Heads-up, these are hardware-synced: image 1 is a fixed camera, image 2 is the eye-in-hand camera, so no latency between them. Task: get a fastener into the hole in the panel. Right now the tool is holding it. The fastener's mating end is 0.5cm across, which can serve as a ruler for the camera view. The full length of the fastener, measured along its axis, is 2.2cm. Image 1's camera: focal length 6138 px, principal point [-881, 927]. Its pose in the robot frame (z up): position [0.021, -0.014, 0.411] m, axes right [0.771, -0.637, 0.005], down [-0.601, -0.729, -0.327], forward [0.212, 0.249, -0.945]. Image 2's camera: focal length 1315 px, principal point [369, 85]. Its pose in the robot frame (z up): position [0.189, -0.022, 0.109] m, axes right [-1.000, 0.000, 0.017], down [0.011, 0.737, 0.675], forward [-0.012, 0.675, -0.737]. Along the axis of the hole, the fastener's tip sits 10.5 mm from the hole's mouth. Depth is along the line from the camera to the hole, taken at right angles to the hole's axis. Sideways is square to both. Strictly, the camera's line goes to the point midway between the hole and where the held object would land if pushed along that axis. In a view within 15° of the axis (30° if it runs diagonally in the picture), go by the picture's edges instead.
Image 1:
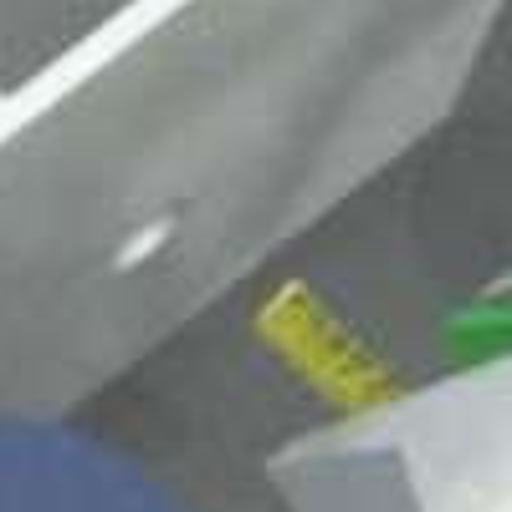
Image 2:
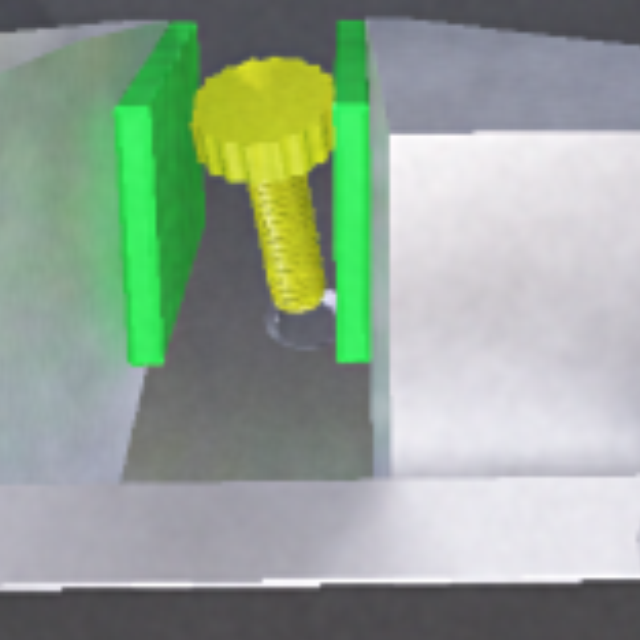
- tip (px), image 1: [272, 303]
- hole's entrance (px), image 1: [151, 232]
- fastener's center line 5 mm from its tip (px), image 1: [327, 354]
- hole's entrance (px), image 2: [306, 316]
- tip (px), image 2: [299, 294]
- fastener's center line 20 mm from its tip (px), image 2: [264, 114]
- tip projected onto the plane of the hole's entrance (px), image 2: [303, 364]
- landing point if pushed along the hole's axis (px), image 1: [166, 195]

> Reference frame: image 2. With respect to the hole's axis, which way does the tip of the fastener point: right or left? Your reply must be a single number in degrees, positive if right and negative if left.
5.6

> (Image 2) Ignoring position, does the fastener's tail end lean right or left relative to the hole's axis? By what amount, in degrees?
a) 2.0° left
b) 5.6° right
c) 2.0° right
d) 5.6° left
d

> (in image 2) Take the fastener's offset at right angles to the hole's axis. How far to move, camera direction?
5.6 mm away from the camera.

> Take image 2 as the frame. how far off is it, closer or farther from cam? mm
closer, 5.6 mm

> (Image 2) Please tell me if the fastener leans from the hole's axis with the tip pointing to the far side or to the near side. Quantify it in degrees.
near side, 7.9°
